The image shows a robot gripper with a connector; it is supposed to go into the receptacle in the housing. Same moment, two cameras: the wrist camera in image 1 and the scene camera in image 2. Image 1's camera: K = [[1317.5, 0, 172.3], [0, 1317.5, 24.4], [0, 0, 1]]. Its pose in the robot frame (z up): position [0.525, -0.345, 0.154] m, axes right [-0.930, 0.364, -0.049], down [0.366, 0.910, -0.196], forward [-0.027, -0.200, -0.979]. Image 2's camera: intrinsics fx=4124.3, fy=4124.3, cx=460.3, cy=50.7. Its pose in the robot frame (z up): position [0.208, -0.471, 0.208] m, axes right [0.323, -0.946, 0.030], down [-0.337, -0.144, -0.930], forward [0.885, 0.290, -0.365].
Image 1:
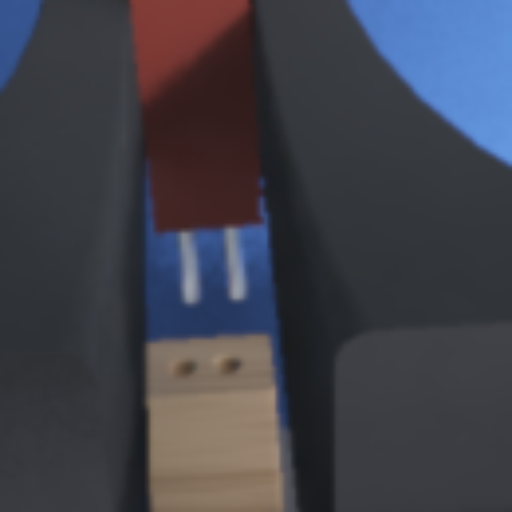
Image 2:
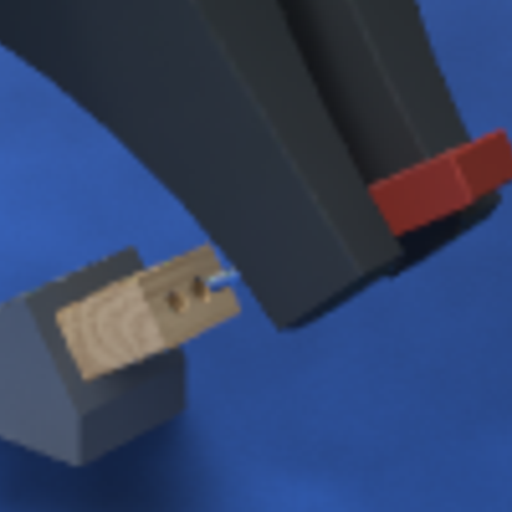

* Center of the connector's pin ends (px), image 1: x=214, y=296
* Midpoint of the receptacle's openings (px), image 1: x=204, y=365
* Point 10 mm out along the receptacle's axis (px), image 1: x=194, y=256
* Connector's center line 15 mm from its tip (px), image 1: x=200, y=120
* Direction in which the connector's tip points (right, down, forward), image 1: [0.08, 0.92, 0.38]
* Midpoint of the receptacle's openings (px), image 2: x=189, y=295
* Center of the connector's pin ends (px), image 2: x=225, y=278
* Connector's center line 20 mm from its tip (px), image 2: x=372, y=214
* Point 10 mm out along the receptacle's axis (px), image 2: x=260, y=265
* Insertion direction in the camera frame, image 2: [-0.69, 0.31, 0.65]
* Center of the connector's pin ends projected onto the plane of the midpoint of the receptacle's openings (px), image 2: x=179, y=297
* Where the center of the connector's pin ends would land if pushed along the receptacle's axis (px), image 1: x=220, y=366
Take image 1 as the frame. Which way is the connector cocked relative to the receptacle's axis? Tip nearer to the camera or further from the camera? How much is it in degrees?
0°
